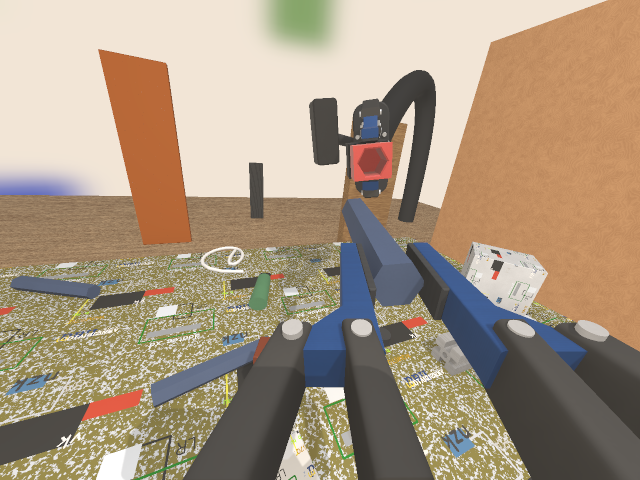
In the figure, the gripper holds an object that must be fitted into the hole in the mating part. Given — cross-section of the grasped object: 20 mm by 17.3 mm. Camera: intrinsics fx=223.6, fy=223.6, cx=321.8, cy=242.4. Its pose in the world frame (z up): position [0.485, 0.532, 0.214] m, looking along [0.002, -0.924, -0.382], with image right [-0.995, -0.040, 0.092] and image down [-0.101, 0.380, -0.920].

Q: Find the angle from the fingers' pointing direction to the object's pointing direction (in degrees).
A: 2.7
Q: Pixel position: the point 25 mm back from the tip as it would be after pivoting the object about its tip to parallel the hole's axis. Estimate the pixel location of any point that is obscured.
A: (358, 220)
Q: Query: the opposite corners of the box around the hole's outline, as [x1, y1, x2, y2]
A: [359, 148, 386, 176]
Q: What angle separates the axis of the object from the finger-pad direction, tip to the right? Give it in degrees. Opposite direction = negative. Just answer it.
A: -1.5
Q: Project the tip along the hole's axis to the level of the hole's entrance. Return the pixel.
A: (354, 209)
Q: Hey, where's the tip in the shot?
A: (354, 209)
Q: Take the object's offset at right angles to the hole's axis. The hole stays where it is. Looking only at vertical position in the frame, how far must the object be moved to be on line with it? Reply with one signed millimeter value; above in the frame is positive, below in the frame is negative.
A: +34.9 mm
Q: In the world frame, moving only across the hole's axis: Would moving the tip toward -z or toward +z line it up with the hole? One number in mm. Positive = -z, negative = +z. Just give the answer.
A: -35.8
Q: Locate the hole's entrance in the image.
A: (372, 162)
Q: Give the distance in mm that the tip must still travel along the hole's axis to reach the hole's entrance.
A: Can't tell exactly from nearly end-on: probably 0 to 15 mm. A side view would help.
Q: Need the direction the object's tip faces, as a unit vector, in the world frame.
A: [0.05, -1.00, 0.01]
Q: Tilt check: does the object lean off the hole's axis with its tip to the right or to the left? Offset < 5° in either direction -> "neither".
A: neither
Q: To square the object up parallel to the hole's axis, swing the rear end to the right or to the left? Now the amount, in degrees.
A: 1.2° left
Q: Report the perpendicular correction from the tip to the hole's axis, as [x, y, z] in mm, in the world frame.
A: [-8.1, 1.1, 35.8]
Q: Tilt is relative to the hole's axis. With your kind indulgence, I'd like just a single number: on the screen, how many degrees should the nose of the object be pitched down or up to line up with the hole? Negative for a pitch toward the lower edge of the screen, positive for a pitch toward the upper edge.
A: +1.8°
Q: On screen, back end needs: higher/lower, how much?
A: Lower, 1.8°
